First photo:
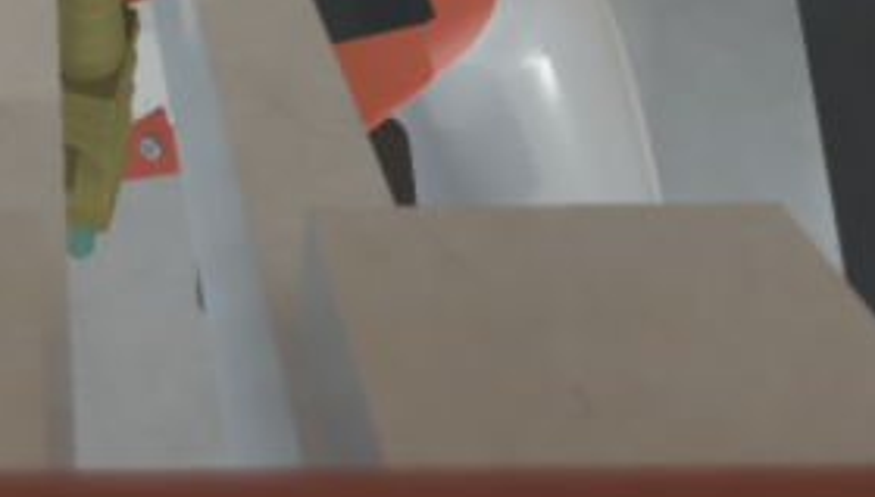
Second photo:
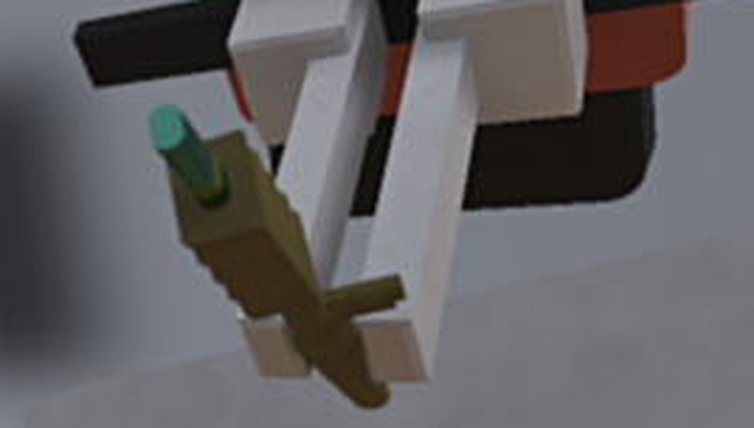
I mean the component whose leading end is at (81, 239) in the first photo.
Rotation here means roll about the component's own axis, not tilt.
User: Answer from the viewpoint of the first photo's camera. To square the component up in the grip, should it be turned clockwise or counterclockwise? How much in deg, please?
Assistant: Counterclockwise, 16°

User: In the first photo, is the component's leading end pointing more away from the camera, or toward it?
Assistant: Away
